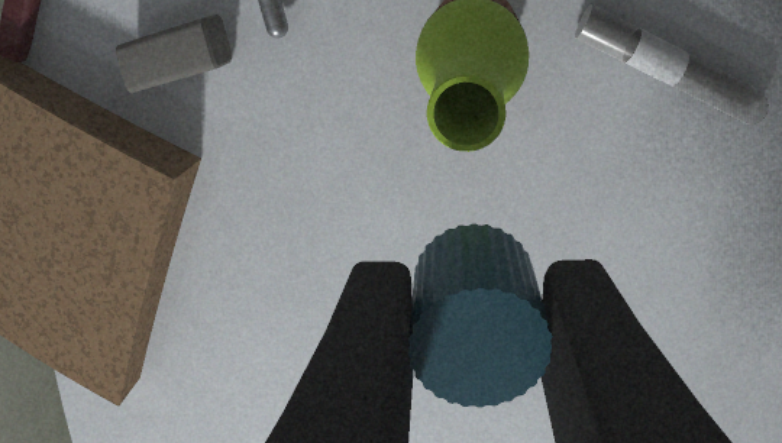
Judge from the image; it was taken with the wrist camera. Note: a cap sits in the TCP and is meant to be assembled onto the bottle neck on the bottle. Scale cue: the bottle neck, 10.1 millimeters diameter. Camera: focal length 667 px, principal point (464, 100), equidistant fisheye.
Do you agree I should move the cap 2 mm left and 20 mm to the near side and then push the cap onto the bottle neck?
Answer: Not yet. Swing the cap's back end 3° left, pivoting on its leading end. Then make that move, and push it straight on.
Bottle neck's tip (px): (466, 114)
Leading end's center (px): (473, 278)
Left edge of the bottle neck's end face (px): (426, 111)
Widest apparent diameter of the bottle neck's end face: 79 px
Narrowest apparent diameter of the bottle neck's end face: 77 px
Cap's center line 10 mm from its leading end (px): (477, 317)
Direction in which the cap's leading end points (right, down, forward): [-0.03, -0.20, 0.98]
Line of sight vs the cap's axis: 27°
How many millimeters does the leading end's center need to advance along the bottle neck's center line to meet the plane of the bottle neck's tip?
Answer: Unclear from nearly end-on: probably 0 to 10 mm. A look from the side would help.
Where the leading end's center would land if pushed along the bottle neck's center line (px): (474, 254)
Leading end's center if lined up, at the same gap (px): (464, 128)
